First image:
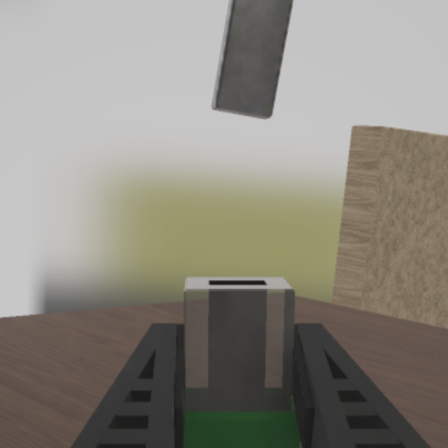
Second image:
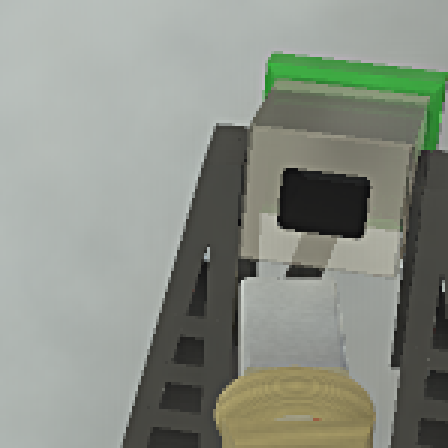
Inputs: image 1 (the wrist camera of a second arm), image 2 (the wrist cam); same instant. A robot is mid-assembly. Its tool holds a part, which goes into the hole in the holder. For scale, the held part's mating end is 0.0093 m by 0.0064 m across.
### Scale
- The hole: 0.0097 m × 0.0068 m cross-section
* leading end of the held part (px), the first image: (240, 113)
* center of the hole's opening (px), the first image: (237, 282)
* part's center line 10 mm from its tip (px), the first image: (252, 47)
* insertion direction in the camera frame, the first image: [0.00, 0.97, 0.24]
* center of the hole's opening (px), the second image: (323, 203)
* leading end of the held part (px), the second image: (287, 307)
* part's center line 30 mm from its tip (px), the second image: (296, 436)
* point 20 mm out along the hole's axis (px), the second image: (298, 263)
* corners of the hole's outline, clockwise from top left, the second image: (282, 167), (371, 178), (363, 239), (275, 228)
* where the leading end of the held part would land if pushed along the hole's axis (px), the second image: (322, 221)
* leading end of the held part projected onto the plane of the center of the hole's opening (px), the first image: (238, 284)
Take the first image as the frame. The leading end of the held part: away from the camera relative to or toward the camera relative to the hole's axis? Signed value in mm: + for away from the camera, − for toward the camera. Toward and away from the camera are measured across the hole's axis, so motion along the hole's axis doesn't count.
-2.0
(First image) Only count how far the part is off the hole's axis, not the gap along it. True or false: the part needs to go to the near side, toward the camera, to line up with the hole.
False
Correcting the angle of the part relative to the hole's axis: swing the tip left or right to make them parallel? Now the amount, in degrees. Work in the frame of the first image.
right, 9.7°
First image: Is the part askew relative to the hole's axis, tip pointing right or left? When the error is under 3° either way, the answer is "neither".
left
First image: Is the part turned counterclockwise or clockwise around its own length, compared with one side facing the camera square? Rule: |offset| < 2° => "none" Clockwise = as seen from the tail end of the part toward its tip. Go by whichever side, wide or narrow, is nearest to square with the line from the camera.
counterclockwise
